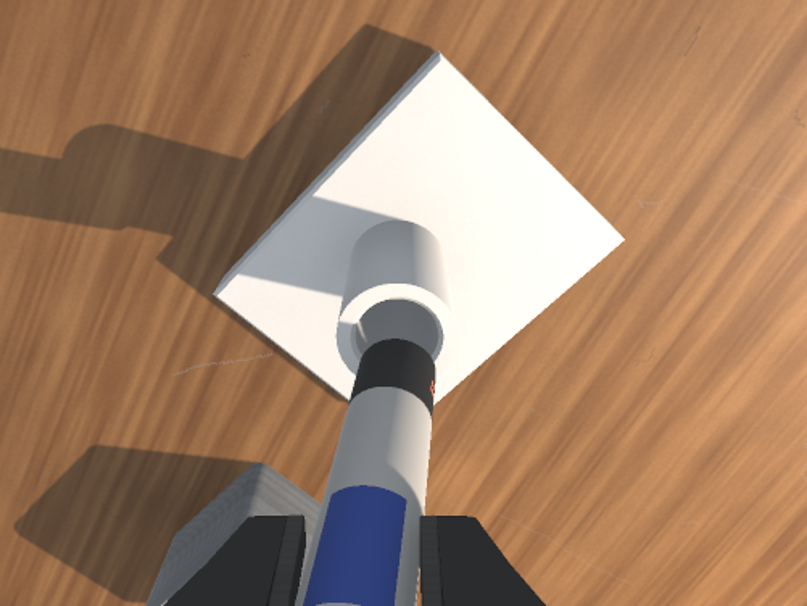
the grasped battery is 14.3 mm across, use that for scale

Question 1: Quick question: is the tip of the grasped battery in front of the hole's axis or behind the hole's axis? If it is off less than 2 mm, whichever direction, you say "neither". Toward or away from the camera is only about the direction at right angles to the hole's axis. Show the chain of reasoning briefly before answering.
Leading end at [397, 369], hole at [396, 338]
Gap along the axis ≈ 1.0 mm
Pushed straight in, it lands at [397, 366]
Its miss has a component of 28.1 px away from the viewer
Scale that way ≈ 4.69 px/mm
Offset = 28.1 / 4.69 = 6.0 mm
=> Behind

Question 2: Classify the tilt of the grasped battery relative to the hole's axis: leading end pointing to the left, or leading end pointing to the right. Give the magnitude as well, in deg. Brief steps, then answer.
Leading end at [397, 369]
30 mm back along its center line: [374, 502]
If it were straight, that would be at [396, 490]
The difference has a component of 22.5 px to the left
At about 7.1 px/mm, that's 22.5 / 7.1 = 3.2 mm
Its tail end leans asin(3.2 / 30) = 6° that way, so its leading end points to the right
=> 6° right

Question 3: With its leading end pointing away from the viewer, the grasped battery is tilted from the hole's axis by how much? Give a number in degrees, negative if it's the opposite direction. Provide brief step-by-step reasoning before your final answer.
If it were straight, the grasped battery would be seen about 33° from end-on
It's seen about 38° from end-on
Its tail end leans 38 - 33 = 5° away from the viewer, so its leading end points toward the viewer
=> -5
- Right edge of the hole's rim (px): [438, 338]
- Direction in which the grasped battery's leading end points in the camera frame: [0.11, -0.41, 0.91]
